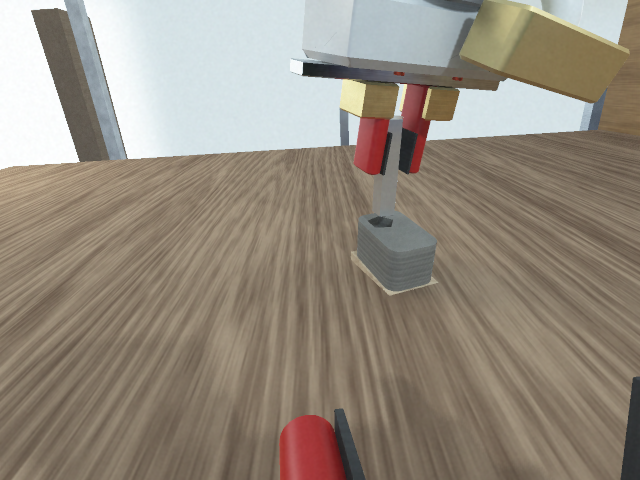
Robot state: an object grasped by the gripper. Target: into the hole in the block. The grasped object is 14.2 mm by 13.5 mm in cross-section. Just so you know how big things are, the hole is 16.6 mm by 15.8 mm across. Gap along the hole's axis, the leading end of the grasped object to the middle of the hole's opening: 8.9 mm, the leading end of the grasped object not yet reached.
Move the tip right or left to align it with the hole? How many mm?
left, 1.5 mm
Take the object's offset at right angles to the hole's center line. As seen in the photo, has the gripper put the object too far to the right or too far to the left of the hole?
It has put it too far to the right.
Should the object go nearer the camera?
No
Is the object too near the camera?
Yes
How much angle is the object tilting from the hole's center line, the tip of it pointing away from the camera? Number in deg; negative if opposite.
0
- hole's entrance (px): (381, 222)
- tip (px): (384, 212)
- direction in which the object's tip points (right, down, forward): [0.02, 0.86, 0.50]
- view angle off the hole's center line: 63°
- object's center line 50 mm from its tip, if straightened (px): (390, 128)
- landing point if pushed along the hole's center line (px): (383, 225)
